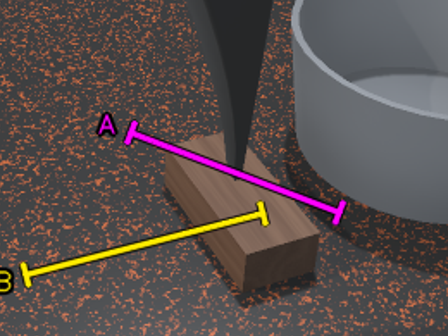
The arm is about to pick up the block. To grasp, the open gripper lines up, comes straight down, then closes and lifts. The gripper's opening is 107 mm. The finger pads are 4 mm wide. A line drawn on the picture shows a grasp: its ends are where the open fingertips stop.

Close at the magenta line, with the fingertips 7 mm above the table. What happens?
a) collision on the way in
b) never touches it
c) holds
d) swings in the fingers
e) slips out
e
